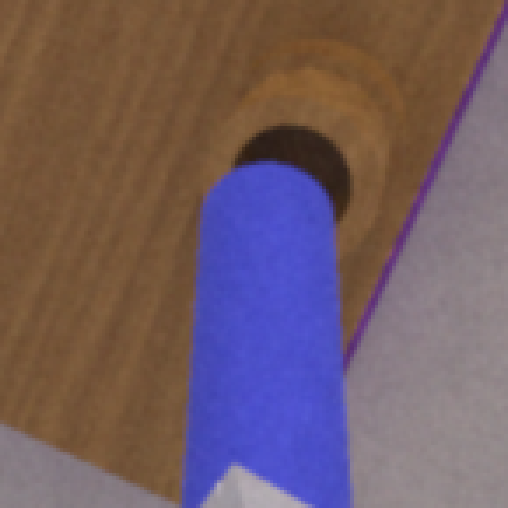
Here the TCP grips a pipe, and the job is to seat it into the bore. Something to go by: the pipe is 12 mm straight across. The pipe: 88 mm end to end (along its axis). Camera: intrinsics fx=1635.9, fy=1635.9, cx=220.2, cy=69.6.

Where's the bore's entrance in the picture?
[290, 185]
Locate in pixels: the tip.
[267, 220]
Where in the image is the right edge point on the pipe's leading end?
[333, 218]
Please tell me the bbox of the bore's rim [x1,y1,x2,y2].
[229, 124, 352, 245]
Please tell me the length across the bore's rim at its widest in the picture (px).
124
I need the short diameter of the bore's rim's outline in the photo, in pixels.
119
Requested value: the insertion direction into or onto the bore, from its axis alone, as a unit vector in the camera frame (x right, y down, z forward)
[0.14, -0.15, 0.98]
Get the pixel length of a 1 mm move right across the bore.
9.1
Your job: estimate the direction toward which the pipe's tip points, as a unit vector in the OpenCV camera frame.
[0.03, -0.45, 0.89]
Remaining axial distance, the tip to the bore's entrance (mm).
Unclear when looking along the axis: about 20 to 39 mm. A look from the side would help.
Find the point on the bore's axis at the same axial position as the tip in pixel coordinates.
[256, 259]
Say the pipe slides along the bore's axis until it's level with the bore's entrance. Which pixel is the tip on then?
[299, 152]
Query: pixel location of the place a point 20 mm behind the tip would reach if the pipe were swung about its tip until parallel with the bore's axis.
[237, 281]
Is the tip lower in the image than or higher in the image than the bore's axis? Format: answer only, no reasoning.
Higher
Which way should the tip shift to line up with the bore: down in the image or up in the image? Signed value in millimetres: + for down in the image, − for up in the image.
4
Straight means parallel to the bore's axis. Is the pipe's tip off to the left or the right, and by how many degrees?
The left, 6°
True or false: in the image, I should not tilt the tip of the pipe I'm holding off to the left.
True
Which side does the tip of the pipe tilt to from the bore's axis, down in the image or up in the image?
Up
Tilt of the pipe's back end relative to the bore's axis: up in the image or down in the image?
Down
